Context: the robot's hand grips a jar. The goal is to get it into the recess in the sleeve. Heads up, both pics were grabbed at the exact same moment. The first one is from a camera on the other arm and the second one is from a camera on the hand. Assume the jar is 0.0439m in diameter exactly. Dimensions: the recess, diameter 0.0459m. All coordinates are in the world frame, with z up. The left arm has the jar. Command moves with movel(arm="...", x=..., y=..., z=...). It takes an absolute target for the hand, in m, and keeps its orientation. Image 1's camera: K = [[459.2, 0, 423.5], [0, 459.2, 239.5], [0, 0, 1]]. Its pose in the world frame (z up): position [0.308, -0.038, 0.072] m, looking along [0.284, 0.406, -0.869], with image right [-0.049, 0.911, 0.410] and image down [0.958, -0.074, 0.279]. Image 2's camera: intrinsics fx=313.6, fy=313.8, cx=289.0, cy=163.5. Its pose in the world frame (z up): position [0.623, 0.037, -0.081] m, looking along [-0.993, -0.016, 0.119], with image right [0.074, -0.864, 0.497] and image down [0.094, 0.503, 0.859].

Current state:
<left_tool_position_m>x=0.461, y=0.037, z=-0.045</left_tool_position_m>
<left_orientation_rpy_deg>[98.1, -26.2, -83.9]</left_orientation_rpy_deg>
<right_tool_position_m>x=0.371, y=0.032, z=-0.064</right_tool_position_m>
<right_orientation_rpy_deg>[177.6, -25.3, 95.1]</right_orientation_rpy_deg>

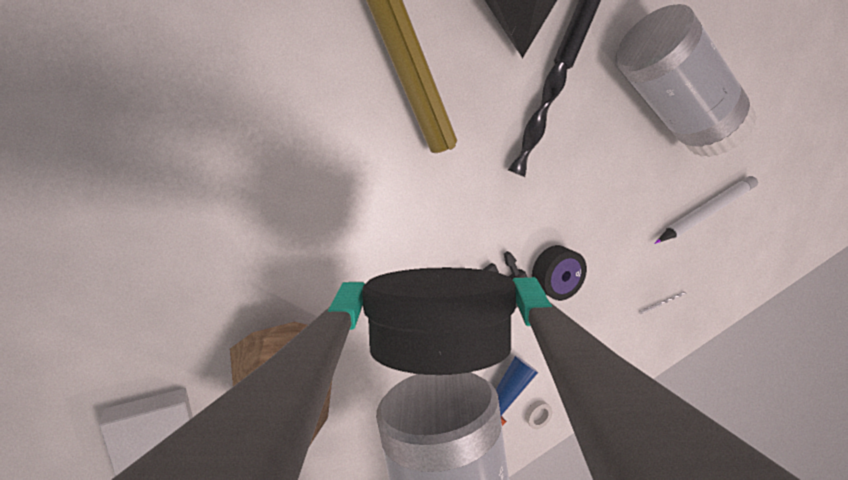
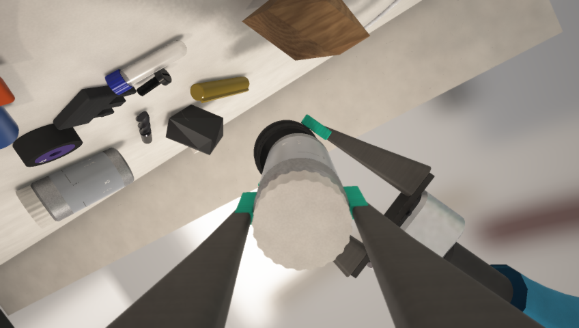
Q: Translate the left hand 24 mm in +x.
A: movel(arm="left", x=0.485, y=0.037, z=-0.045)
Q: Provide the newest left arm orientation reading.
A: [98.1, -26.2, -83.9]
